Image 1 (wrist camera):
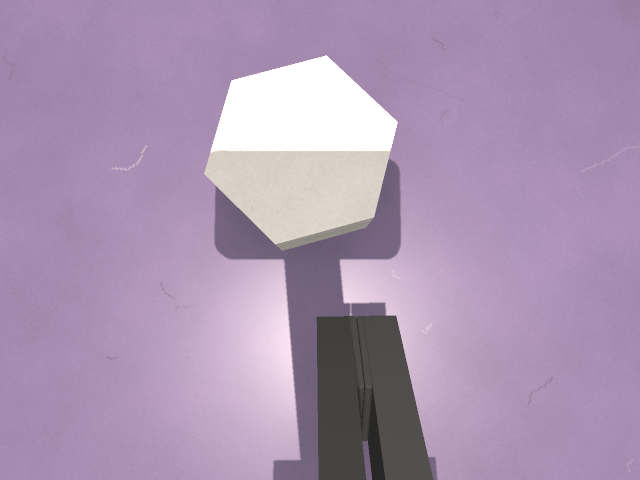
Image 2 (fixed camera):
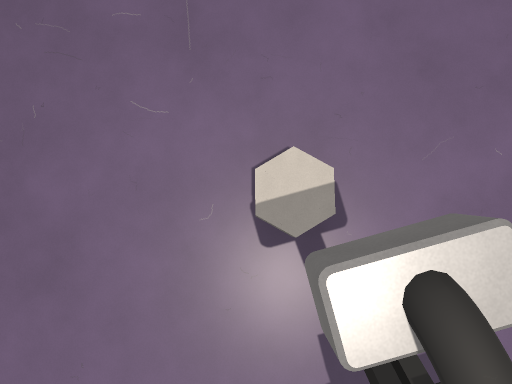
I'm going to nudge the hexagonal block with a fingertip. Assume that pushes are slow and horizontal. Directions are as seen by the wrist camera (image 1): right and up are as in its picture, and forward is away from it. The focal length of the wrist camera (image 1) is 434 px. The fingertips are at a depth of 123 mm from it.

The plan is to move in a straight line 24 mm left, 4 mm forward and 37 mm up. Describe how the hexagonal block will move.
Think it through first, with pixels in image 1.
The push goes from (355, 343) to (272, 213).
In image 1, it goes mostly up.
The center of mass is at (302, 159).
The push's line passes left of the center of mass.
Pushing up, left of the center of mass, turns it clockwise.
Answer: It slides, and turns clockwise by about 20° (seen from above).
